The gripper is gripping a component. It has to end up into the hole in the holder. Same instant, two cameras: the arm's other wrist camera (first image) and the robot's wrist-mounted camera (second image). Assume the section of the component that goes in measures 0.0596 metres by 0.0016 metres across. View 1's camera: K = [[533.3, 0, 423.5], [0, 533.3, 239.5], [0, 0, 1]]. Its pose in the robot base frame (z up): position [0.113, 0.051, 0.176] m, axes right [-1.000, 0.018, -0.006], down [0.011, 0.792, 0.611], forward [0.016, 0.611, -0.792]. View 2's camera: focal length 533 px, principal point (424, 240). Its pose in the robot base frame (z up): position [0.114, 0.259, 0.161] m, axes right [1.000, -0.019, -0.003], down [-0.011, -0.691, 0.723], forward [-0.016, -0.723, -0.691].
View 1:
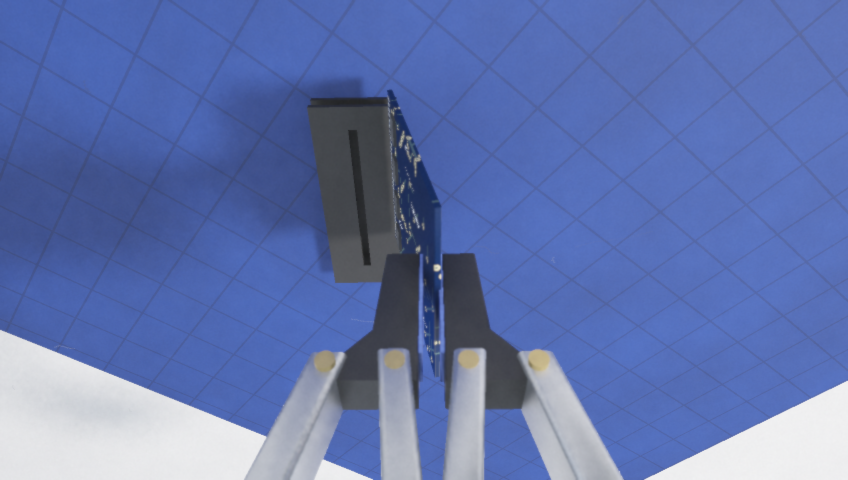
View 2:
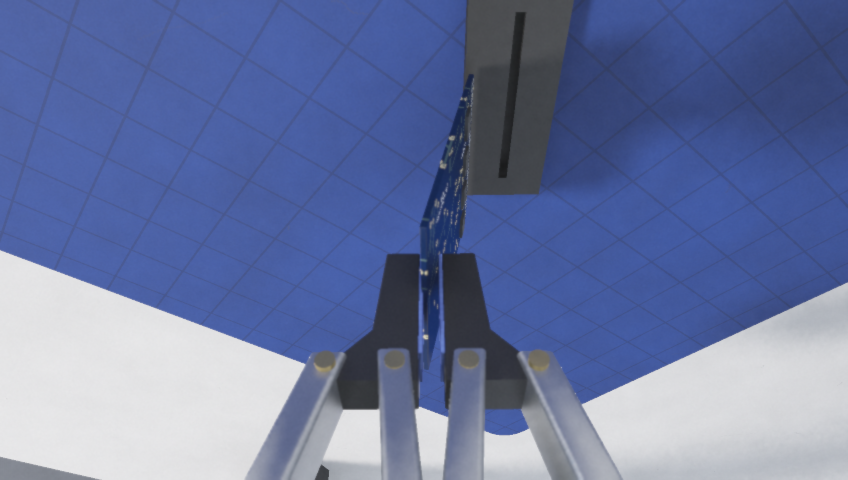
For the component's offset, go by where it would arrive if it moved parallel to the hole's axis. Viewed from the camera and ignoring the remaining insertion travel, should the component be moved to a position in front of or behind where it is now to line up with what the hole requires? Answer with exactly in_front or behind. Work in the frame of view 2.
in_front
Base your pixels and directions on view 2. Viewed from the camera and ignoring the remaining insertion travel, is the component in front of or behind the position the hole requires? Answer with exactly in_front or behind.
behind
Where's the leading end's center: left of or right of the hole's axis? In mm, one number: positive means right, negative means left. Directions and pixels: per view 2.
-16.4
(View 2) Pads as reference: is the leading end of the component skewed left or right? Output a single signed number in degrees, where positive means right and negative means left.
12.3
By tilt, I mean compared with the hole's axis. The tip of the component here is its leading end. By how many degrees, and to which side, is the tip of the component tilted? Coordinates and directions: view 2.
12.0° to the right
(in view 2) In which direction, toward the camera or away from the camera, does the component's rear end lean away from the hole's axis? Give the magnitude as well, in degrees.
toward, 2.8 degrees
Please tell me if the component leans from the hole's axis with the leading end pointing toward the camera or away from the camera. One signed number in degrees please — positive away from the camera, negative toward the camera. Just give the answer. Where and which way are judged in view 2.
2.8
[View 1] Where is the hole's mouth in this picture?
(360, 203)
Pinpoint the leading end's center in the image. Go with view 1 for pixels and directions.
(393, 170)
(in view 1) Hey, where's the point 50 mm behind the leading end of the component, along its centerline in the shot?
(423, 258)
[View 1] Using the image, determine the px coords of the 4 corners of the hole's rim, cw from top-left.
(348, 129), (357, 129), (371, 265), (363, 265)
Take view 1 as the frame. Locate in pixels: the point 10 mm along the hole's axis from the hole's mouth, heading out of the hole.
(357, 219)
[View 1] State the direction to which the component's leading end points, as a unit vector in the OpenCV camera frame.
[-0.21, -0.60, 0.77]
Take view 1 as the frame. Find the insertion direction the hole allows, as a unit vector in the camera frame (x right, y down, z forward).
[0.01, -0.61, 0.79]
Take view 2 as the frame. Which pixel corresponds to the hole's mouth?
(510, 105)
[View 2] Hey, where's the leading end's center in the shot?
(467, 153)
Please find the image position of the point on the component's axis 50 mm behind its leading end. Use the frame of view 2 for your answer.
(438, 258)
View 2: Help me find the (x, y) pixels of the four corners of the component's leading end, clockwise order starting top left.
(468, 76), (474, 76), (465, 214), (461, 213)
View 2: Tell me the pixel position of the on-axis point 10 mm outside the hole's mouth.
(514, 122)
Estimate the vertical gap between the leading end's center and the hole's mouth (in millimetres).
3.5 mm
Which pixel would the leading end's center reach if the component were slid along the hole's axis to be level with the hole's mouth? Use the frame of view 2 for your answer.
(466, 147)
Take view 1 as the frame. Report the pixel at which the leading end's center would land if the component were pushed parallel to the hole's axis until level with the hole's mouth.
(394, 165)
